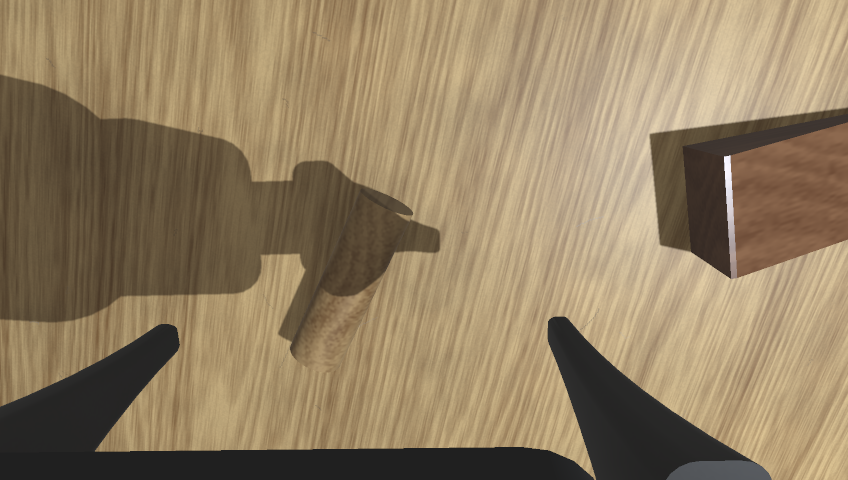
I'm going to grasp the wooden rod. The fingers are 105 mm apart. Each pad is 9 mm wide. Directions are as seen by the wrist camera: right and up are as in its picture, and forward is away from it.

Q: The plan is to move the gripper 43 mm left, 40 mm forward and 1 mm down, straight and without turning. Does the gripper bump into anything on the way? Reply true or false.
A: false

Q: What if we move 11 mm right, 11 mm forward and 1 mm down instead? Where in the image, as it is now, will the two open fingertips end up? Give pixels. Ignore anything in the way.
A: (231, 334) and (576, 328)

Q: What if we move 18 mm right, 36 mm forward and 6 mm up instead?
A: (276, 303) and (578, 297)

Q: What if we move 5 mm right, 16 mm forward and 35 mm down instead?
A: (217, 439) and (552, 435)

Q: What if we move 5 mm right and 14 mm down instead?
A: (194, 387) and (564, 381)
